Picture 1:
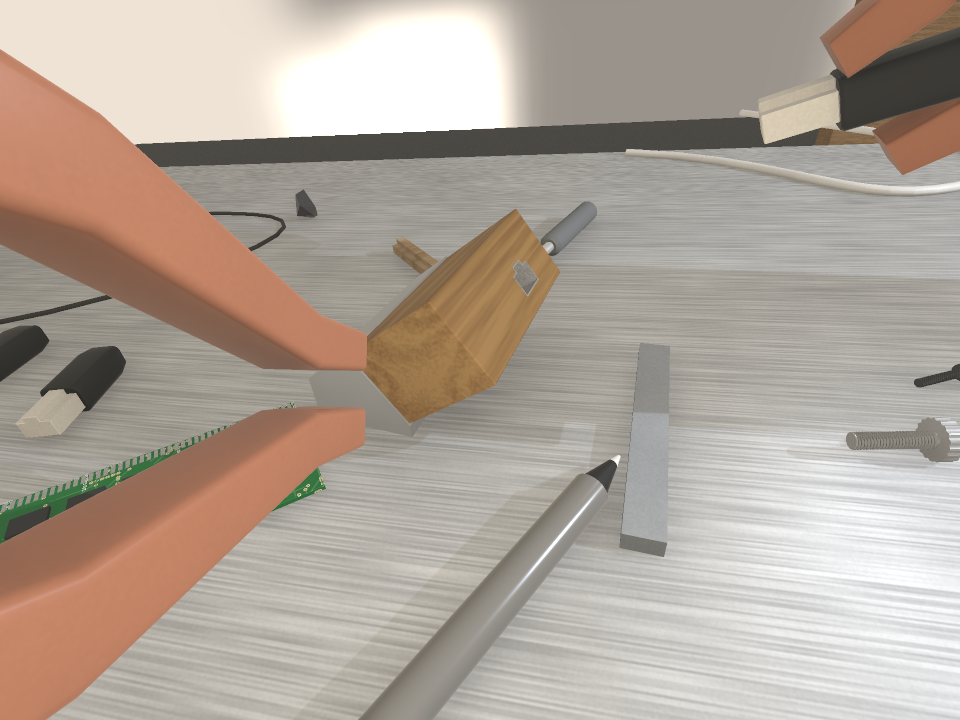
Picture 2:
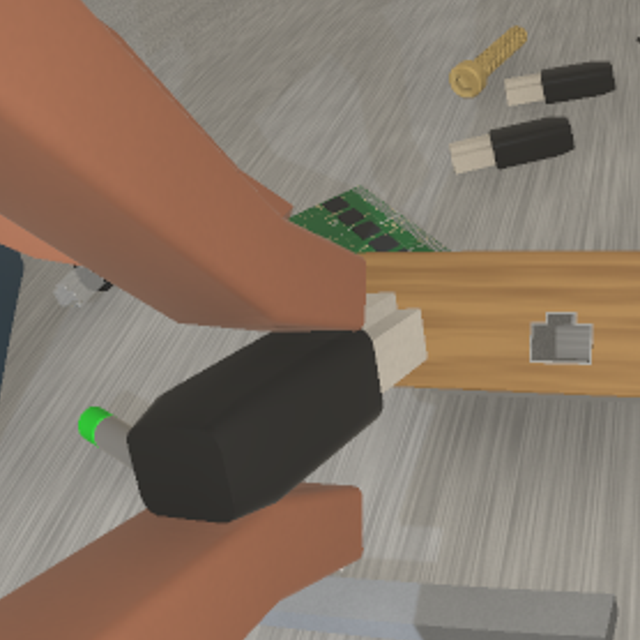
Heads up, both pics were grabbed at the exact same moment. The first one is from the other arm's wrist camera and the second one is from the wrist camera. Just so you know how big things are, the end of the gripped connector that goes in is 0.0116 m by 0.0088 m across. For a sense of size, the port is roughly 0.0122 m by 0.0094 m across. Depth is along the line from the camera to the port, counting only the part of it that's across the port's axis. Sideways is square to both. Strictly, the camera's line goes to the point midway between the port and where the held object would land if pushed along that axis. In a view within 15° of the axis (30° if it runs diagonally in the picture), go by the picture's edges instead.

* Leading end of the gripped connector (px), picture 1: x=760, y=124
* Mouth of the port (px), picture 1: x=526, y=278
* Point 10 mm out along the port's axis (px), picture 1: x=549, y=264
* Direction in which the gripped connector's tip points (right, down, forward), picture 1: [-0.86, 0.13, 0.50]
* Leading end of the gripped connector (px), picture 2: x=384, y=333
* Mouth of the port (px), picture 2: x=560, y=343
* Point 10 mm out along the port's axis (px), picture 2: x=544, y=344
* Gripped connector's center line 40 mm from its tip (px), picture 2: x=202, y=458
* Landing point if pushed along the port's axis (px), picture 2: x=567, y=330
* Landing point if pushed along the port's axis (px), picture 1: x=522, y=270
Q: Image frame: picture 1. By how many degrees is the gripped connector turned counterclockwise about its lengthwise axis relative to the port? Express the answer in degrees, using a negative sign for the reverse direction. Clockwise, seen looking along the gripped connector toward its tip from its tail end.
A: 1.5
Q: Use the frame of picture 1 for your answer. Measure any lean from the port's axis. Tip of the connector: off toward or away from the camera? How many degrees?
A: Toward, 4.3°
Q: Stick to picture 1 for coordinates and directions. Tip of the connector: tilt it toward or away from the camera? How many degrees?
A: Away, 4.3°
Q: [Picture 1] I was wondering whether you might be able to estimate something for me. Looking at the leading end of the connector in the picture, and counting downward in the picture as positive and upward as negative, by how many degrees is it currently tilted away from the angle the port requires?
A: -16.5°
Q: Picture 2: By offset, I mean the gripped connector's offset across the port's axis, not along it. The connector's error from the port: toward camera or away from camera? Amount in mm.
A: Toward camera, 1.5 mm.
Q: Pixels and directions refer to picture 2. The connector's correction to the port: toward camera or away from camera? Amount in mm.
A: Away from camera, 1.5 mm.
